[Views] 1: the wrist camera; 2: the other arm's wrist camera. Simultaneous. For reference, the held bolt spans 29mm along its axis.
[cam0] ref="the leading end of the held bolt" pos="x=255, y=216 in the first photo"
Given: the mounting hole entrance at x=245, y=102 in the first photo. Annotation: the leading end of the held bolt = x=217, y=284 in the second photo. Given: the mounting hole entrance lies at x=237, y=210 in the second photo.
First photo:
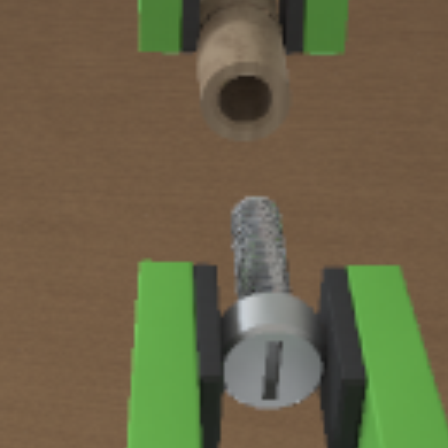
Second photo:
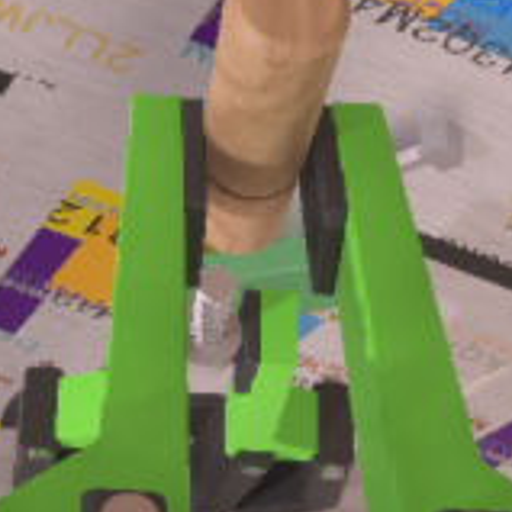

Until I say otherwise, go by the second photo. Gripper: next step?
It's lined up and straight, so slide it straight in.
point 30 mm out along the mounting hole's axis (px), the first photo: x=258, y=224
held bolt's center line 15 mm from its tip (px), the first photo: x=263, y=290
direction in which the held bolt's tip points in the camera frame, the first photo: [0.06, -0.59, 0.80]
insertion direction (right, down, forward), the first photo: [0.07, -0.58, 0.81]
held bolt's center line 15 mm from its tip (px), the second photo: x=210, y=316
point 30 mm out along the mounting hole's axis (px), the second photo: x=218, y=288
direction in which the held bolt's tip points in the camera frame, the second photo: [-0.04, -0.43, -0.90]
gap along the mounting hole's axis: 28.2 mm
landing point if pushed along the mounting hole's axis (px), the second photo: x=235, y=210
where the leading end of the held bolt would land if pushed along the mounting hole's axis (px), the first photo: x=243, y=102
